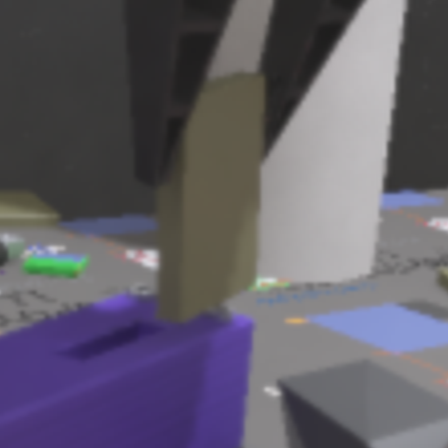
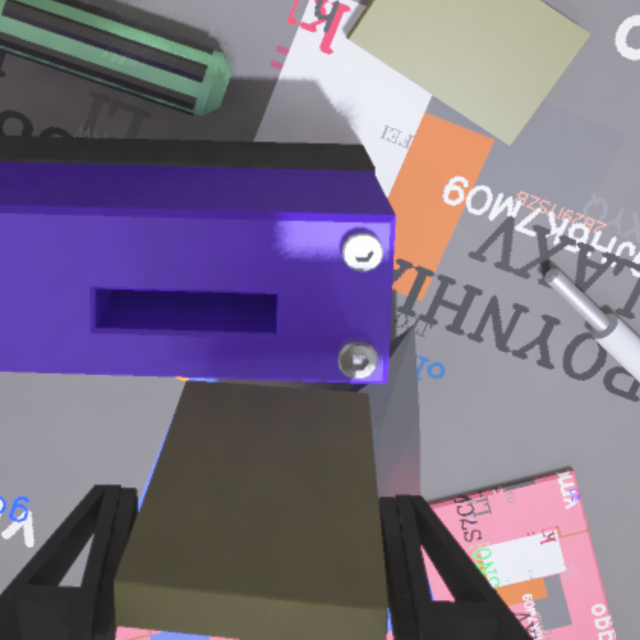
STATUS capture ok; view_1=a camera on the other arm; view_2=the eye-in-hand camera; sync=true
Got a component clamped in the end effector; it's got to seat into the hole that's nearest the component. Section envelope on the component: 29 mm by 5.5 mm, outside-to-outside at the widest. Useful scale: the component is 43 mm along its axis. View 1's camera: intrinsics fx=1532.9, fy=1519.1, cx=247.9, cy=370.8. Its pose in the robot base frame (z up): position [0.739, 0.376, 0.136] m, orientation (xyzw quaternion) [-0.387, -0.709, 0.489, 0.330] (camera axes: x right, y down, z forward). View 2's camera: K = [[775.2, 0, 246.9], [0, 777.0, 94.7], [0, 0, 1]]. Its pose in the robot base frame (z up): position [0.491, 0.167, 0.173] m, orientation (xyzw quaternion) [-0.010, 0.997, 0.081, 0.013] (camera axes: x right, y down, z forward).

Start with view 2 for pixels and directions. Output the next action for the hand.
Tilt the component's back end 5 deg to the right, pivoting on its leading end. Shift the component 16.2 mm to the left and 10.2 mm toward the viewer. Then push it straight in.
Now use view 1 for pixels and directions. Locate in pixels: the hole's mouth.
(112, 338)
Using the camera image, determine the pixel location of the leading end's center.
(207, 301)
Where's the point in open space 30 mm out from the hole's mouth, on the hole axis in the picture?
(122, 184)
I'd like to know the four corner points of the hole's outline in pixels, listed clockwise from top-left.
(50, 351), (140, 318), (170, 326), (81, 359)
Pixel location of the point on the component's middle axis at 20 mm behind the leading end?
(210, 202)
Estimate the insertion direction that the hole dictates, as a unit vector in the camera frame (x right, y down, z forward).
[-0.09, 0.95, 0.30]
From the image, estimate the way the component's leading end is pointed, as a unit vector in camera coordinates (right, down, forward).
[-0.04, 0.93, 0.36]
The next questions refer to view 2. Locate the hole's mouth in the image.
(185, 312)
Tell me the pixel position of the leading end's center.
(276, 401)
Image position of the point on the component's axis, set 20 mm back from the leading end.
(265, 481)
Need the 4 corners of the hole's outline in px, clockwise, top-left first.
(93, 290), (277, 295), (276, 335), (94, 329)
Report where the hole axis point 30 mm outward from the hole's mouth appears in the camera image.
(160, 415)
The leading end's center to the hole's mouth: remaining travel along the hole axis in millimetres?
6.7 mm
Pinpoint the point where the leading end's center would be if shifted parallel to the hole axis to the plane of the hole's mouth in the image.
(275, 379)
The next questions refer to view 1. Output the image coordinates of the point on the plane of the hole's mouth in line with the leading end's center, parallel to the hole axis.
(205, 334)
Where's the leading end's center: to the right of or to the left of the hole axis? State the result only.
right
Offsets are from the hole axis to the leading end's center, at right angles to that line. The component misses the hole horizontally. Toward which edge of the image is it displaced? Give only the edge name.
right
